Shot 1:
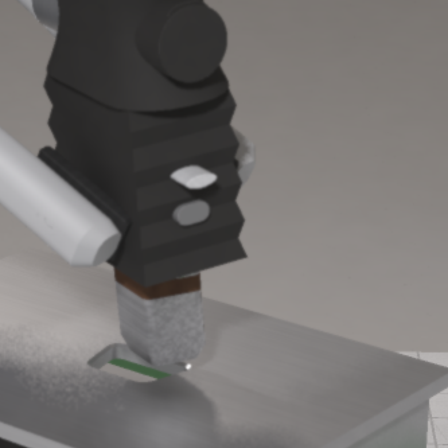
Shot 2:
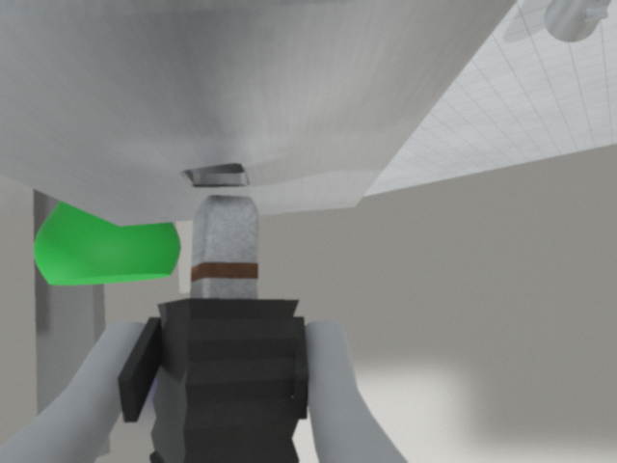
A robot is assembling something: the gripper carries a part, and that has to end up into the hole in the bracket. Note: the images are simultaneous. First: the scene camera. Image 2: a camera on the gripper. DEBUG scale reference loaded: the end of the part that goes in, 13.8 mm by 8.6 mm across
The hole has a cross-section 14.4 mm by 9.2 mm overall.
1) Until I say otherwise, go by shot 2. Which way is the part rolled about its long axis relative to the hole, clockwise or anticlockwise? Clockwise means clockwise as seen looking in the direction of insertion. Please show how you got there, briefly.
Across its tip, its midline runs from [203, 200] to [242, 204]
Matched to the hole, that would run from [203, 202] to [243, 202]
So it's rolled about 23° clockwise
Answer: Clockwise

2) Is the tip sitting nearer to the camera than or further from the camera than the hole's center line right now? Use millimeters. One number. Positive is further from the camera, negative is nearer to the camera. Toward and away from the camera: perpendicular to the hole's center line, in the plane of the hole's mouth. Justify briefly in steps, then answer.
Shot 2: tip at [223, 202], hole at [216, 177]
Shot 1: tip at [161, 351], hole at [134, 363]
Let g be the gap along the axis, d the offset away from shot 2's camera, and s the offset to the right in shot 2
s ≈ 0.9 mm
In shot 2 it looks 4.3 mm out along the axis: 0.97 g + 0.25 d = 4.3
In shot 1 it looks 3.9 mm across the axis (right is positive): 0.7 d + 0.71 s = 3.9
Solving: g = 3.2 mm, d = 4.7 mm
Answer: 4.7

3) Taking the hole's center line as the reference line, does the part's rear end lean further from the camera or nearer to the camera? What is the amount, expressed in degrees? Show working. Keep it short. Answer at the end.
If it were straight, the part would be seen about 78° from end-on
It's seen about 76° from end-on
Its rear end leans 78 - 76 = 2° nearer to the camera, so its tip points further from the camera
Answer: 2° nearer

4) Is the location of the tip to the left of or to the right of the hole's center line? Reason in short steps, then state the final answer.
Tip at [223, 202], hole at [216, 177]
Gap along the axis ≈ 3.2 mm
Pushed straight in, it lands at [222, 184]
Its miss has a component of 5.4 px to the right
Scale that way ≈ 6.02 px/mm
Offset = 5.4 / 6.02 = 0.9 mm
Answer: Right

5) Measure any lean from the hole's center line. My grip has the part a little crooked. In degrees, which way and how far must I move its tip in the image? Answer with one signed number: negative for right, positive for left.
5°

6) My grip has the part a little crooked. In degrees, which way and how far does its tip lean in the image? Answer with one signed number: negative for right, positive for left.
-5°
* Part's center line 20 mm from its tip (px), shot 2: [220, 319]
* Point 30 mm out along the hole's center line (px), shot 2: [229, 365]
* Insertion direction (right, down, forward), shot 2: [-0.09, -0.99, 0.13]
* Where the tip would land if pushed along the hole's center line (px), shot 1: [161, 370]

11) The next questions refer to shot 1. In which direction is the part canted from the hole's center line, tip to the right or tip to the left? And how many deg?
5° right

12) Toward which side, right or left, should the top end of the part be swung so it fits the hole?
right
